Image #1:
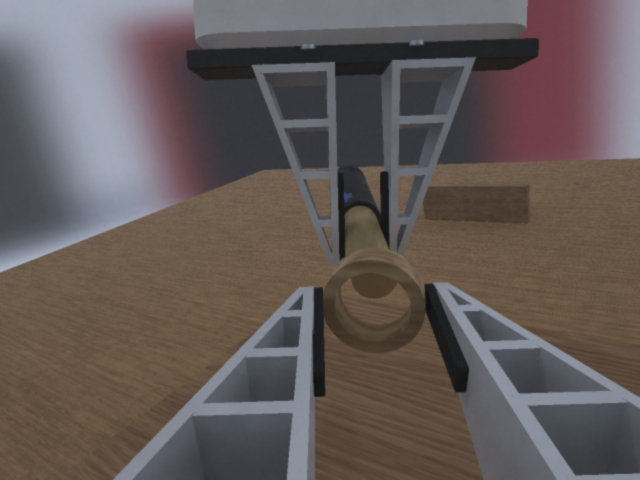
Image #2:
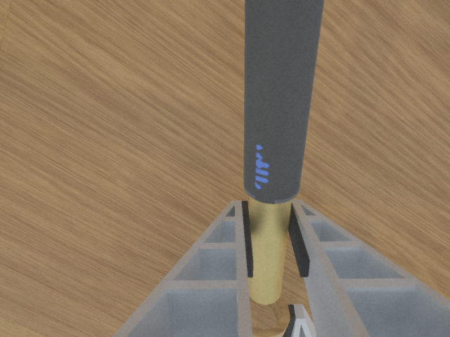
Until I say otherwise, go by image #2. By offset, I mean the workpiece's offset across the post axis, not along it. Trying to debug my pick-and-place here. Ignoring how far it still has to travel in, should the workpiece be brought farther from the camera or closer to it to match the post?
Farther
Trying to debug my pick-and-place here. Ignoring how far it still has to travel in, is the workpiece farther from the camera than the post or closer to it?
Closer
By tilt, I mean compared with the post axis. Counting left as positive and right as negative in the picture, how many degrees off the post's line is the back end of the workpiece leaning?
12°
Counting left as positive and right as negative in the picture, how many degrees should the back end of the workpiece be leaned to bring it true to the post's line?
-12°
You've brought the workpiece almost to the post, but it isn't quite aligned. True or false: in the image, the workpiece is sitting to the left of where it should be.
True
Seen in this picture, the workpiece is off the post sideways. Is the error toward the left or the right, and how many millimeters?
Toward the left, 0.8 mm
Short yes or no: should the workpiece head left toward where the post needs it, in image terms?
No
